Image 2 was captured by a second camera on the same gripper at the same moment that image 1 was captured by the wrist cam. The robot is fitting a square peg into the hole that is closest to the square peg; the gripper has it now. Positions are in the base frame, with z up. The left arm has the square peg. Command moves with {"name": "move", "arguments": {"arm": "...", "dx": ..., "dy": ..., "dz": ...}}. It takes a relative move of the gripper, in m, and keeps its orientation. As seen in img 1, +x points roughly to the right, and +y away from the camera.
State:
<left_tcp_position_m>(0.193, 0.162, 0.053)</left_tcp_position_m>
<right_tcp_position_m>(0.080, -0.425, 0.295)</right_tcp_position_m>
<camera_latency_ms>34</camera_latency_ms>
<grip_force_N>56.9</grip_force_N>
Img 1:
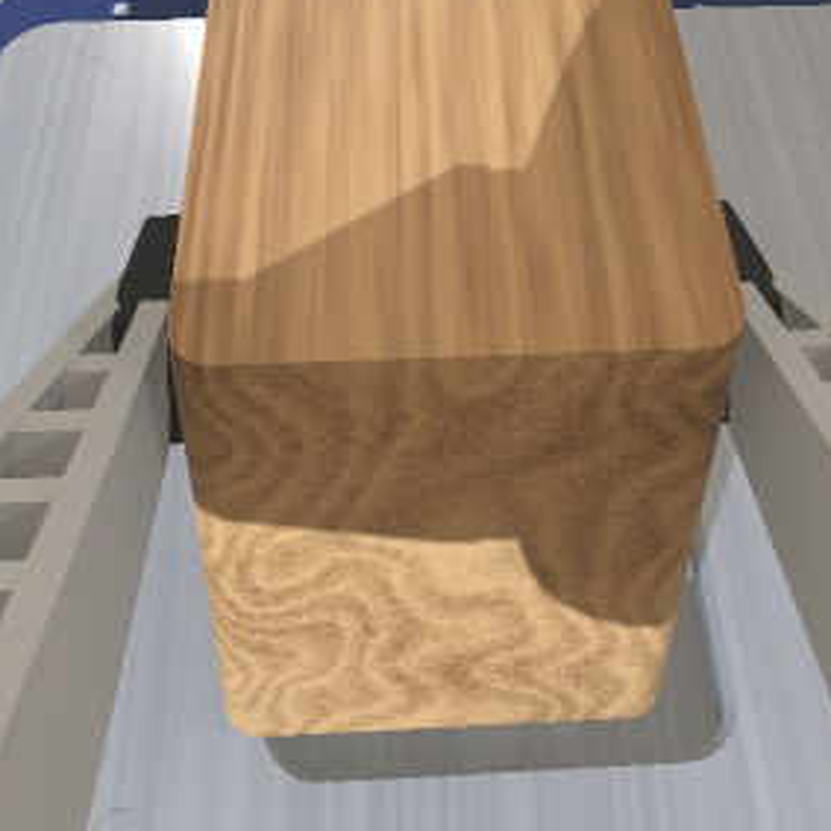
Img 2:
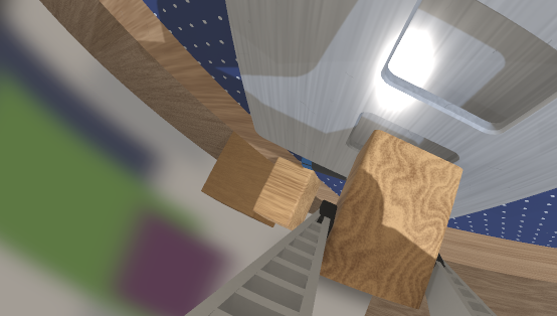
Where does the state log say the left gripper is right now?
(0.193, 0.162, 0.053)

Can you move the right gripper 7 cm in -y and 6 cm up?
{"name": "move", "arguments": {"arm": "right", "dx": 0.000, "dy": -0.070, "dz": 0.060}}

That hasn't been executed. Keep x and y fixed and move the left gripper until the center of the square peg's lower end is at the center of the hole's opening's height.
{"name": "move", "arguments": {"arm": "left", "dx": 0.000, "dy": 0.000, "dz": -0.004}}
